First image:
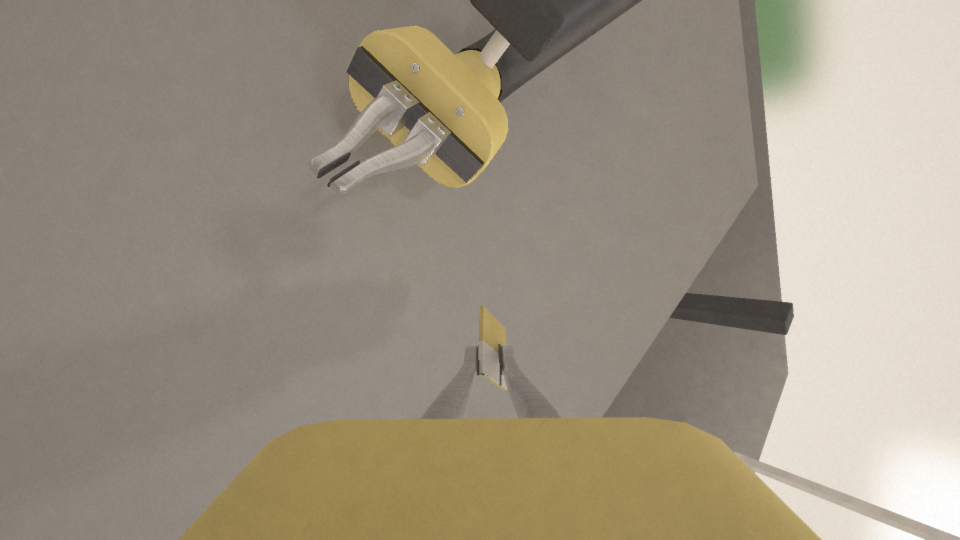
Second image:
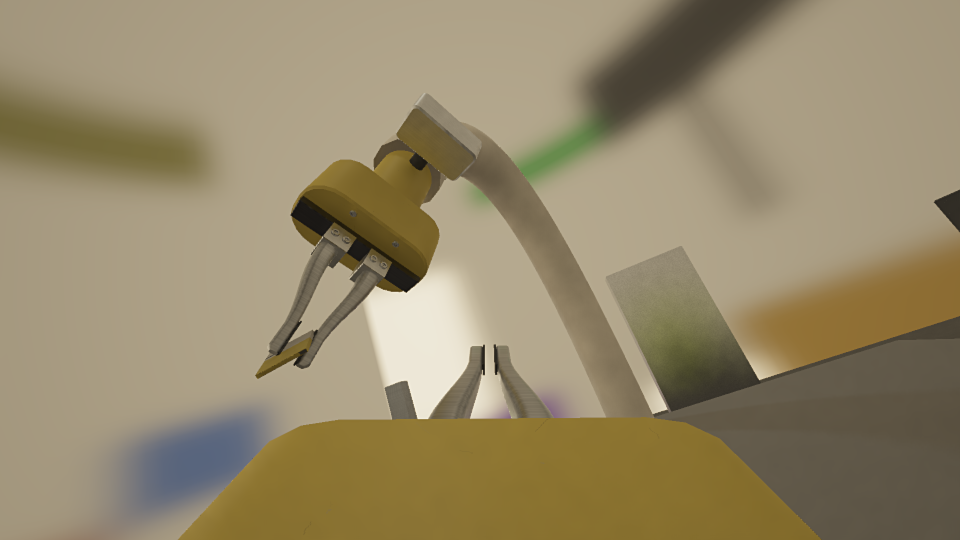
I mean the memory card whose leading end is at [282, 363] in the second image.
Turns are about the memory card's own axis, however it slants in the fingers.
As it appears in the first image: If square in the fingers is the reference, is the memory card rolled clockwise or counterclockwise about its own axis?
Counterclockwise
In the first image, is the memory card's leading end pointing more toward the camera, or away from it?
Away
